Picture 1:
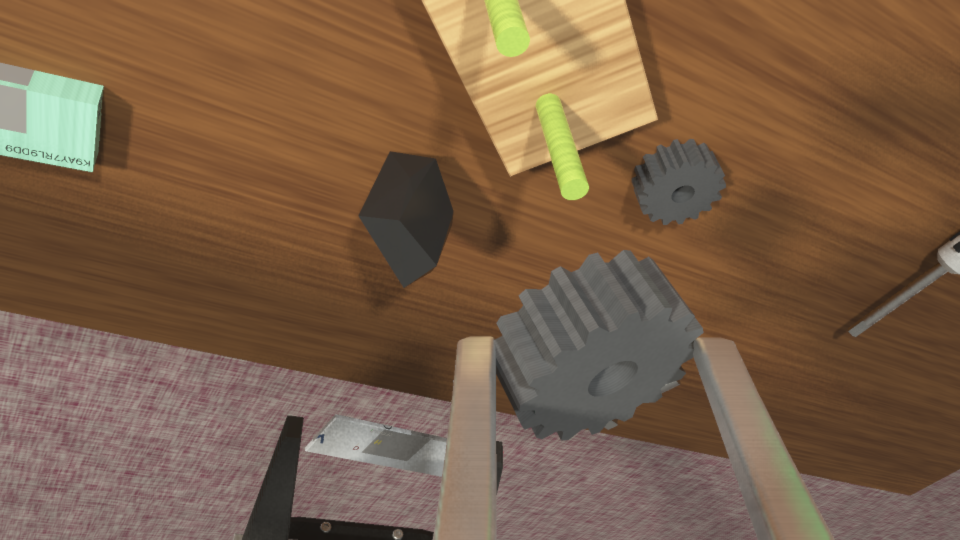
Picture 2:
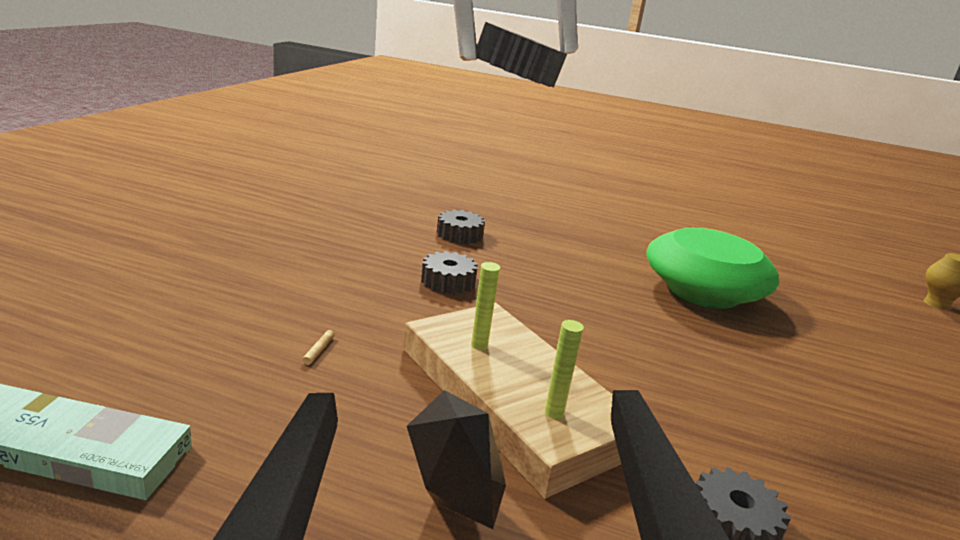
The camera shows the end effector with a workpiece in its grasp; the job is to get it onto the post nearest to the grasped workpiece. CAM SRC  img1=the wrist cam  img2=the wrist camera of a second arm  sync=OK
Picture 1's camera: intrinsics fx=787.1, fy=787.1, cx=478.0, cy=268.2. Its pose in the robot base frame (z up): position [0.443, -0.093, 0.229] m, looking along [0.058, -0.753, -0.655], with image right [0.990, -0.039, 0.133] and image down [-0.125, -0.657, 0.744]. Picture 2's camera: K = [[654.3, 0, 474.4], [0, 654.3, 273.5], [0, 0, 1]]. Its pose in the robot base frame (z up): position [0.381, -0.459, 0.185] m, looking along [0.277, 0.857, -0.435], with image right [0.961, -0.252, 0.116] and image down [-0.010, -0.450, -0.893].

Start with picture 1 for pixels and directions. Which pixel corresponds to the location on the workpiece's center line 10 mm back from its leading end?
[603, 363]
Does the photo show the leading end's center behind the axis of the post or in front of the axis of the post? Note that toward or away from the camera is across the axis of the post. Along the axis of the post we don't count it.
Behind
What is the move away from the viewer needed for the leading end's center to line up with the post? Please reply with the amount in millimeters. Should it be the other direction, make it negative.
-1
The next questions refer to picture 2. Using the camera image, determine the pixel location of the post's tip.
[490, 266]
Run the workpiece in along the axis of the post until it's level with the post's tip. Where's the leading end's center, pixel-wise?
[486, 268]
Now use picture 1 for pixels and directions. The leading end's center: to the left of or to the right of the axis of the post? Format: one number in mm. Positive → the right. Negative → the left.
-3
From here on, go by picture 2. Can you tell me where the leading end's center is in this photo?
[513, 71]
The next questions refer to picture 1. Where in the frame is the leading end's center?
[577, 320]
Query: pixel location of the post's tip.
[513, 41]
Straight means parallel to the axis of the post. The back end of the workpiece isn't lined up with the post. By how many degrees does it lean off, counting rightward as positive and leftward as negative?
+14°
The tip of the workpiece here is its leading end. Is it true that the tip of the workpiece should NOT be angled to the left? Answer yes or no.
yes
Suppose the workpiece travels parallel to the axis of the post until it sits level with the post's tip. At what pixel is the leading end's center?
[503, 49]
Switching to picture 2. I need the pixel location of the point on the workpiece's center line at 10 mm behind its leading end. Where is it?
[523, 46]
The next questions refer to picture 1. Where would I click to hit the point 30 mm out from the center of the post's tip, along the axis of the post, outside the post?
[534, 116]
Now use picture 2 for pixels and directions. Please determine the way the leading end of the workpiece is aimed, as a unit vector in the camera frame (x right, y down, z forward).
[-0.35, 0.87, 0.35]
